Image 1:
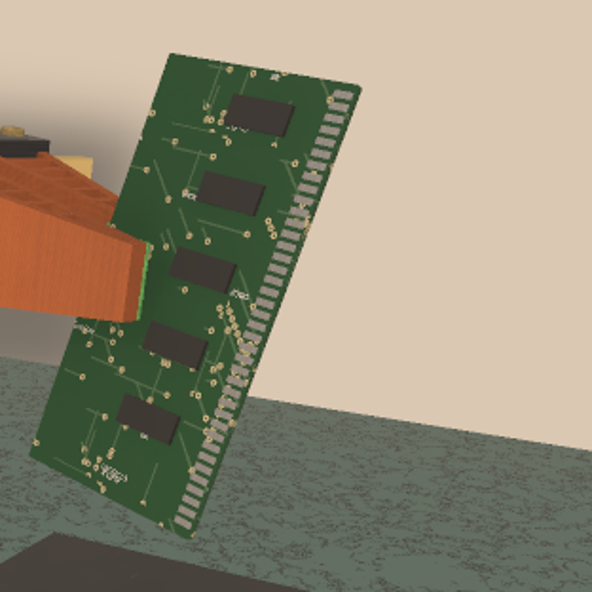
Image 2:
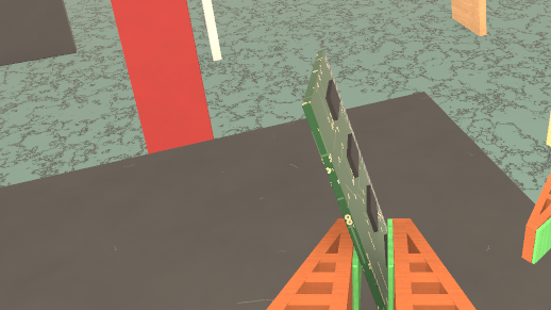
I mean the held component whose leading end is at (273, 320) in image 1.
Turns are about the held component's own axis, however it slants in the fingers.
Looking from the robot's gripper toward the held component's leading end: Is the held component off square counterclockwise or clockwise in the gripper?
counterclockwise
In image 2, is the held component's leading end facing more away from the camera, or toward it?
away
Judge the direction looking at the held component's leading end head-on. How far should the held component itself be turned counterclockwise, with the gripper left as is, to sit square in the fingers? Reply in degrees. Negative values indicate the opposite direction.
18
